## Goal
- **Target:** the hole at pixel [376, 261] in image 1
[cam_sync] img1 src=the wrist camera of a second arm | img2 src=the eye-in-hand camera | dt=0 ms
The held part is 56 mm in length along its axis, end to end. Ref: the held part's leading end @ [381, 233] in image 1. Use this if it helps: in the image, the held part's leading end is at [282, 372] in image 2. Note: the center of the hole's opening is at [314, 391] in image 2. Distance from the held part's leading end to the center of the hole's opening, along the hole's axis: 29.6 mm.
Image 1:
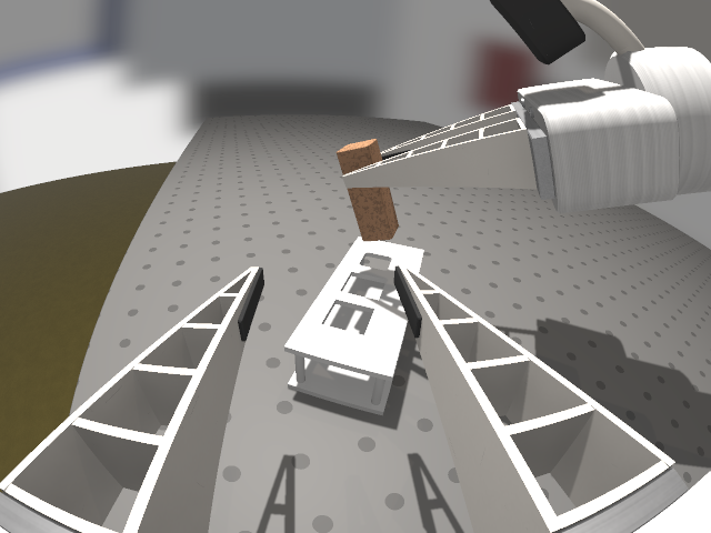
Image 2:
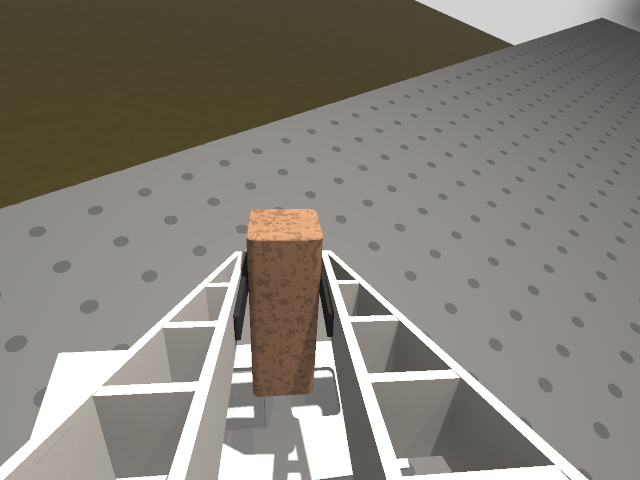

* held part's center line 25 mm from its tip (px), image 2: [283, 313]
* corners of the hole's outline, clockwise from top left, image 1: [366, 251], [392, 257], [387, 271], [358, 264]
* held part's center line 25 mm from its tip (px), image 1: [370, 195]
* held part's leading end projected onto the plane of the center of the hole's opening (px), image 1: [375, 274]
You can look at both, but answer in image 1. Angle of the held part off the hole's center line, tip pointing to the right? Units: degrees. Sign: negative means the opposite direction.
20.4
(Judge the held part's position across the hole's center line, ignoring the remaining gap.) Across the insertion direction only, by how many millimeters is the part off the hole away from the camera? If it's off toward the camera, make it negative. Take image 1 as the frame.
-17.2 mm
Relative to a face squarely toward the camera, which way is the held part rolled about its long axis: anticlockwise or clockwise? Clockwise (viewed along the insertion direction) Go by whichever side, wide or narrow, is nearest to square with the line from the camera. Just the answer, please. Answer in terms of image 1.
clockwise
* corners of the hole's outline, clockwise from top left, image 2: [287, 369], [333, 366], [341, 414], [292, 419]
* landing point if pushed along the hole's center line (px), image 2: [273, 403]
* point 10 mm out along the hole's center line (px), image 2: [318, 381]
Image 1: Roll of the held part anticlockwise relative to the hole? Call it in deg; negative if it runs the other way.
-4.2
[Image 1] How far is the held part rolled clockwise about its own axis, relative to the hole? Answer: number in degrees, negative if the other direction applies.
4.2
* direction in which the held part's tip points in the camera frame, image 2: [-0.05, 0.88, 0.47]
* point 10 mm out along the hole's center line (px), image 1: [377, 248]
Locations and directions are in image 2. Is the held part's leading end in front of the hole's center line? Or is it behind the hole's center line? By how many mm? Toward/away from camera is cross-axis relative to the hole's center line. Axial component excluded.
in front, 11.0 mm
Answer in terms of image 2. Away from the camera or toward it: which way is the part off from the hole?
toward
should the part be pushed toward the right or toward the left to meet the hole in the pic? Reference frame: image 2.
toward the right
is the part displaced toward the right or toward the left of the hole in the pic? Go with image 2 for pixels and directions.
toward the left
